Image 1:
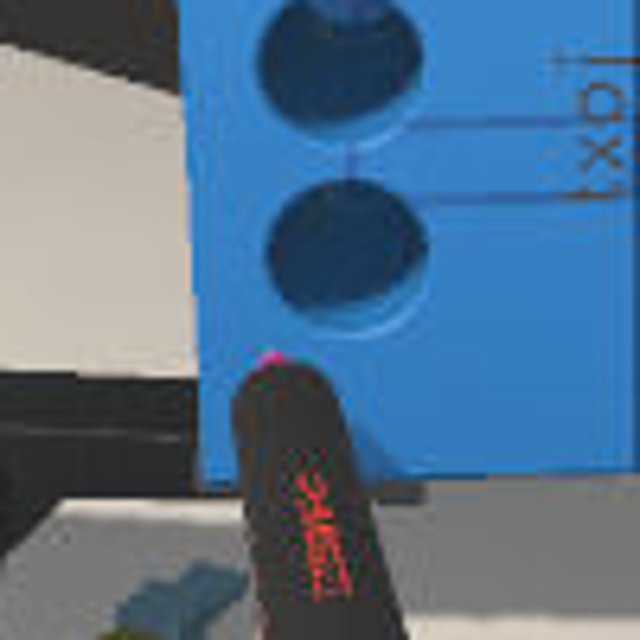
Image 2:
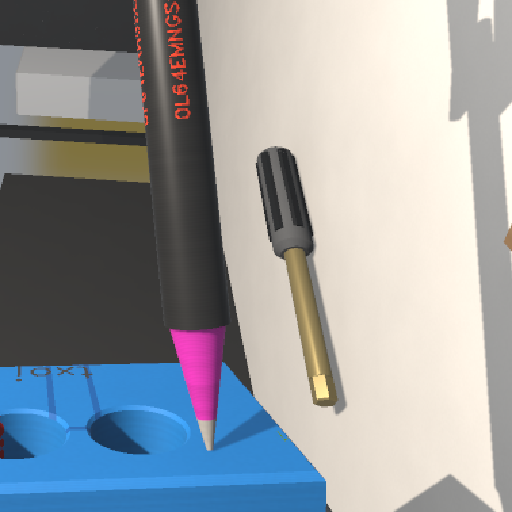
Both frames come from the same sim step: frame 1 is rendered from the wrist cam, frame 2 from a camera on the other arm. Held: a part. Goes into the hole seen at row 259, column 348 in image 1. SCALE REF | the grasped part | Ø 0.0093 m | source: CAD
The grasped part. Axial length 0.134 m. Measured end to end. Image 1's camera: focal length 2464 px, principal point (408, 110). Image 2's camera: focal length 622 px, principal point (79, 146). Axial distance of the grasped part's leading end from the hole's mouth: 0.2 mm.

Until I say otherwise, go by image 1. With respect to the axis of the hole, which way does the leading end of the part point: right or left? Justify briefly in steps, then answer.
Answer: Leading end at (272, 353)
50 mm back along its center line: (317, 560)
If it were straight, that would be at (236, 619)
The difference has a component of 74.8 px right
At about 14.1 px/mm, that's 74.8 / 14.1 = 5.3 mm
Its rear end leans asin(5.3 / 50) = 6° that way, so its leading end points left
Answer: Left
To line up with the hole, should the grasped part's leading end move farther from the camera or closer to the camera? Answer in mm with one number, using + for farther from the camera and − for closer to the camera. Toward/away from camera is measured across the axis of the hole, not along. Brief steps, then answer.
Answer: Image 1: leading end at (272, 353), hole at (348, 259)
Image 2: leading end at (209, 449), hole at (138, 427)
Let g be the gap along the axis, d the offset away from image 1's camera, and s the offset to the right in image 1
s ≈ -6.0 mm
In image 1 it looks 8.9 mm out along the axis: 0.34 g + 0.94 d + 0.04 s = 8.9
In image 2 it looks -2.2 mm out along the axis: 0.9 g + 0.02 d + 0.43 s = -2.2
Solving: g = 0.2 mm, d = 9.6 mm
Answer: -9.6
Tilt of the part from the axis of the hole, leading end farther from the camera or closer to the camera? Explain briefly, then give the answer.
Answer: Leading end at (272, 353)
50 mm back along its center line: (317, 560)
If it were straight, that would be at (236, 619)
The difference has a component of 63.1 px closer to the camera
At about 12.73 px/mm, that's 63.1 / 12.73 = 5.0 mm
Its rear end leans asin(5.0 / 50) = 6° that way, so its leading end points farther from the camera
Answer: Farther
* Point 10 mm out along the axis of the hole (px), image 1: (346, 299)
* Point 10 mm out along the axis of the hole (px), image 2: (138, 361)
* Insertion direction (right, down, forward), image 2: [-0.01, 1.00, 0.02]
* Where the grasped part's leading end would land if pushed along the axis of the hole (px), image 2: (209, 450)
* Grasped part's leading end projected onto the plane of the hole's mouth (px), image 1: (272, 353)
